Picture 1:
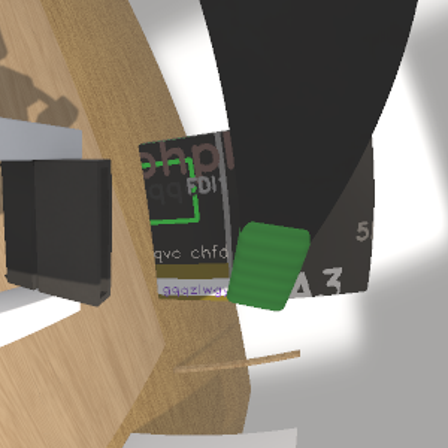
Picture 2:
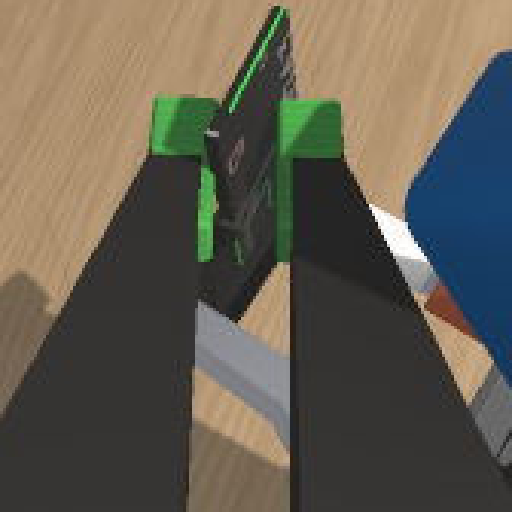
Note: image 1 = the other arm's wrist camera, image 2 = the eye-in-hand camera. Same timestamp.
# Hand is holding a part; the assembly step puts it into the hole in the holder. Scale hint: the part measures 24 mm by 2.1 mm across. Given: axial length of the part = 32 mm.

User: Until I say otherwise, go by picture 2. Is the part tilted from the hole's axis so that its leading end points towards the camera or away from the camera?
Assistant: away
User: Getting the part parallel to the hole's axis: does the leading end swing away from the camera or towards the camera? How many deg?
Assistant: towards, 5.9°
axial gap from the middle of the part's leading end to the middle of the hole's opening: 12.0 mm
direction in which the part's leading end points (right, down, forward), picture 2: [0.08, 0.66, 0.74]
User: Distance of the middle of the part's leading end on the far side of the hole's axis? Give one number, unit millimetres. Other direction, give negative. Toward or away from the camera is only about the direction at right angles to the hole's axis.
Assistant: -8.8
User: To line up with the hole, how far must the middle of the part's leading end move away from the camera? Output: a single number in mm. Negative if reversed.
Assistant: +8.8
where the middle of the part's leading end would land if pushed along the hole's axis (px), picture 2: x=269, y=248
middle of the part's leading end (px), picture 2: x=267, y=201
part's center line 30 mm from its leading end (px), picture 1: x=359, y=206
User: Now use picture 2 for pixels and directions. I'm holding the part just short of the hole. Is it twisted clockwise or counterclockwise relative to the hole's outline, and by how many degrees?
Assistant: Counterclockwise, 6.2 degrees.
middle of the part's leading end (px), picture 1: x=152, y=224
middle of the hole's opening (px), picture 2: x=239, y=208
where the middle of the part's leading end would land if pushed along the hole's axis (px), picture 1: x=81, y=217
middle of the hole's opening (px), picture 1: x=104, y=234
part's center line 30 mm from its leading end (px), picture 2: x=248, y=78
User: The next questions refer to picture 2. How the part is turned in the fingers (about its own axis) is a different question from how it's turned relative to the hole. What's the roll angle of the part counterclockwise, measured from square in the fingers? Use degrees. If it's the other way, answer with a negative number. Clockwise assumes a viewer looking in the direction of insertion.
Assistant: -21.9
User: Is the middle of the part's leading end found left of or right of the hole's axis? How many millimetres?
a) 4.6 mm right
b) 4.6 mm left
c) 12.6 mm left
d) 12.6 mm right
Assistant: a
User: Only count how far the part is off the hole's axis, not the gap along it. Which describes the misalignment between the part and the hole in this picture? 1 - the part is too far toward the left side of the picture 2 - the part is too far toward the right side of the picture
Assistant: 2
